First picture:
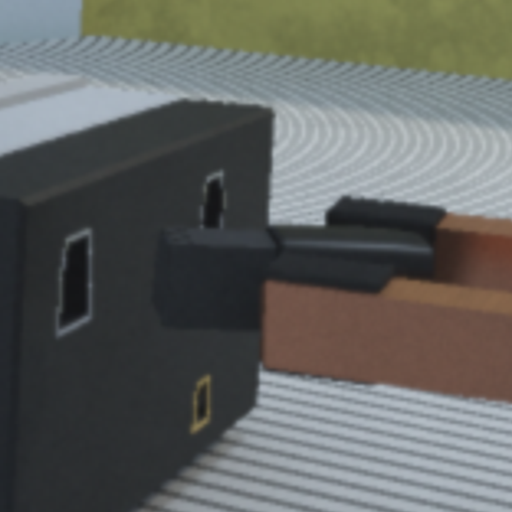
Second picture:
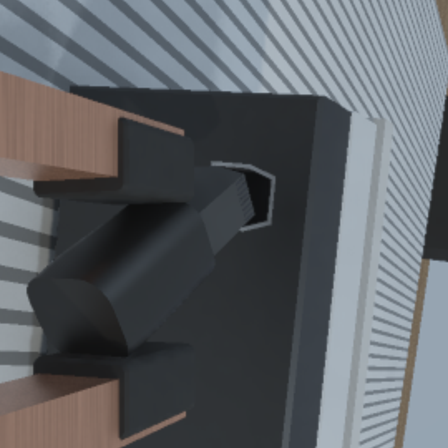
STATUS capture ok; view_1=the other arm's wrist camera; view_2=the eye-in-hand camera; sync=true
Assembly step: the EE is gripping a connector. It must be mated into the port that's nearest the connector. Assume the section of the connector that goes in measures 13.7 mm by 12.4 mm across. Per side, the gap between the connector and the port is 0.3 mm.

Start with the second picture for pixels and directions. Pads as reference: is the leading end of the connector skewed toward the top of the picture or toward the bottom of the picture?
Up

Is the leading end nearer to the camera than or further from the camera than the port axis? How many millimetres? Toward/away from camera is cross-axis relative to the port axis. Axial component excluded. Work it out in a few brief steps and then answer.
The second picture: leading end at (220, 194), port at (240, 197)
The first picture: leading end at (160, 274), port at (75, 281)
Let g be the gap along the axis, d the offset away from the second picture's camera, and s the offset downward in the second picture
s ≈ 0.0 mm
In the second picture it looks 4.0 mm out along the axis: 0.45 g + 0.89 d = 4.0
In the first picture it looks 13.5 mm out along the axis: 0.94 g + 0.07 d + 0.34 s = 13.5
Solving: g = 14.6 mm, d = -2.9 mm
So: 2.9 mm nearer

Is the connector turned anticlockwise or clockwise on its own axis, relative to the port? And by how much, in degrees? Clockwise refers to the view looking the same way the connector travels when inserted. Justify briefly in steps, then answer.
Across its leading end, its midline runs from (211, 165) to (228, 222)
Matched to the port, that would run from (215, 165) to (224, 222)
So it's rolled about 7° anticlockwise
So: 7° anticlockwise

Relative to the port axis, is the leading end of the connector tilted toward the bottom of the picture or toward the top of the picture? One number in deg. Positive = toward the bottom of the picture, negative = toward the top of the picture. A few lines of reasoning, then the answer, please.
Leading end at (220, 194)
30 mm back along its center line: (129, 274)
If it were straight, that would be at (127, 183)
The difference has a component of 91.1 px toward the bottom of the picture
At about 6.32 px/mm, that's 91.1 / 6.32 = 14.4 mm
Its back end leans asin(14.4 / 30) = 29° that way, so its leading end points toward the top of the picture
So: -29
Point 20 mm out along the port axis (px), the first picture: (191, 296)
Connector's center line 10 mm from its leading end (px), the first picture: (221, 277)
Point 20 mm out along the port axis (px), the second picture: (193, 191)
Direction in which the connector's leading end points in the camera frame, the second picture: [0.36, -0.48, 0.80]
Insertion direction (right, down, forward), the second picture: [0.33, 0.00, 0.94]
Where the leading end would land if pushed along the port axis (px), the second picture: (251, 198)
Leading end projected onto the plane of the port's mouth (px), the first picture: (76, 264)

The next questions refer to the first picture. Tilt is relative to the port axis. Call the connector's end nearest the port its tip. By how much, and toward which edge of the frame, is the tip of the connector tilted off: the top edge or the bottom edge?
5° toward the bottom edge

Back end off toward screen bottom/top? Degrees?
Toward screen top, 5°
